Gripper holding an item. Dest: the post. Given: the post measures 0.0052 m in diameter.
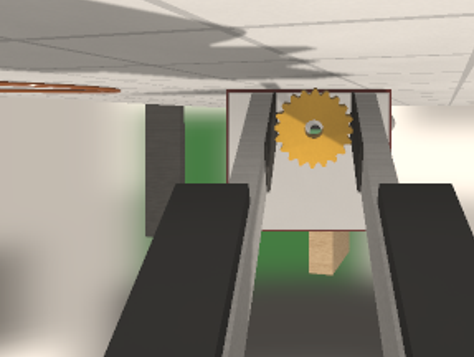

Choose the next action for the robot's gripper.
Tilt the item's back end 7.6° up in the image, pivoting on its leading end. Move the item 1 mm right and 3 mm down in the image. Then slide it straight on.
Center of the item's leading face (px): x=313, y=125
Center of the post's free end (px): x=315, y=132
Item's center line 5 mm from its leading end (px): x=313, y=127
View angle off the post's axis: 1.6°
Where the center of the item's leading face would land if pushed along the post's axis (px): x=313, y=125
